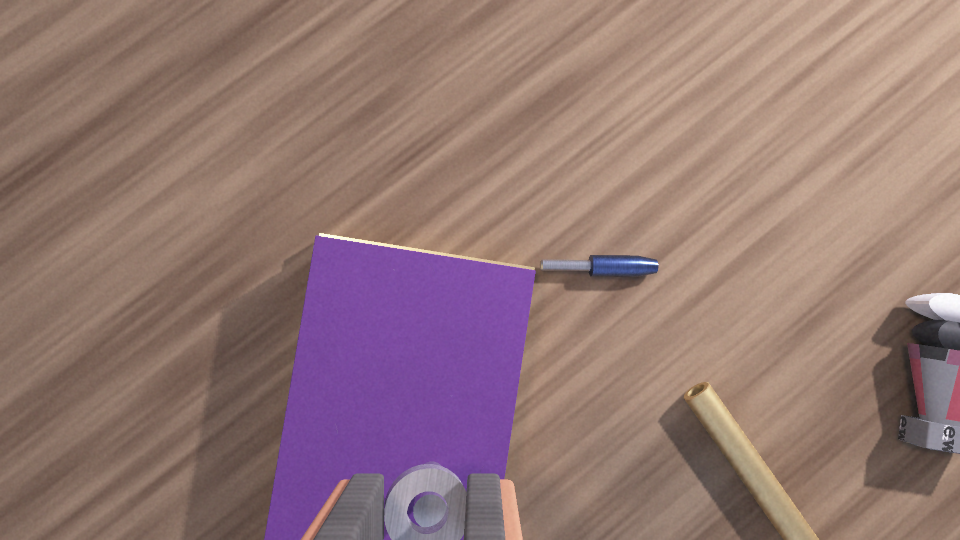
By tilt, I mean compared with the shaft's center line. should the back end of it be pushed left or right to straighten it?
left
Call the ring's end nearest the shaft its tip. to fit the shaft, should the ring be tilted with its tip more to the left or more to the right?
right
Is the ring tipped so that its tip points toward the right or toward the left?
Its tip points toward the left.
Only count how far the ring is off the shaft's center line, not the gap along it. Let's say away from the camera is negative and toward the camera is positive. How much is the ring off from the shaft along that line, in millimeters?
+4.8 mm
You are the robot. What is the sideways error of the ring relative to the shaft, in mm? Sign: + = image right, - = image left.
-1.0 mm
